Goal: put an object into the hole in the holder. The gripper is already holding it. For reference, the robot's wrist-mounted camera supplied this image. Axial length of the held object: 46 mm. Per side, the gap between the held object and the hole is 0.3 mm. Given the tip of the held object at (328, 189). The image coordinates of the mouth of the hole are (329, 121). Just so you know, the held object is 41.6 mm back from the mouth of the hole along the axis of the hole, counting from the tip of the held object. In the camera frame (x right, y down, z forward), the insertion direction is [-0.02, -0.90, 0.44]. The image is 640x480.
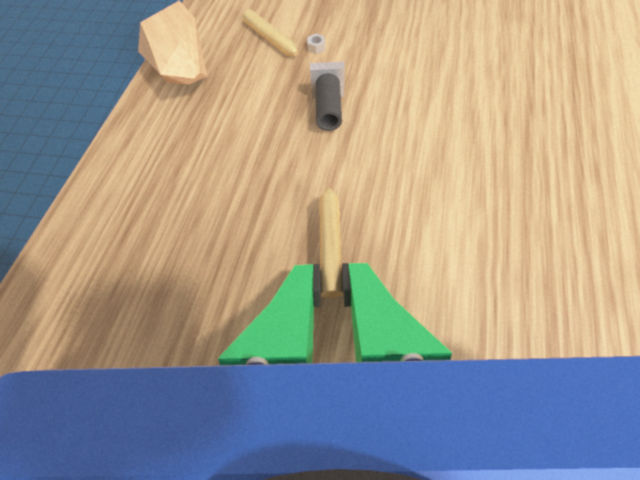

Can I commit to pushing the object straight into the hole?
No. Move the object 1 mm to the right and 3 mm away from the viewer. Then push it straight in.
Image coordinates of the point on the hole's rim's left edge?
(320, 122)
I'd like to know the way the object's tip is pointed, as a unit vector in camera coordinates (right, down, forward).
[-0.02, -0.90, 0.44]
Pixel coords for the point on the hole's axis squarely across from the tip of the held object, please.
(331, 193)
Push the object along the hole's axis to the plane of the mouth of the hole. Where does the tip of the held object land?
(326, 116)
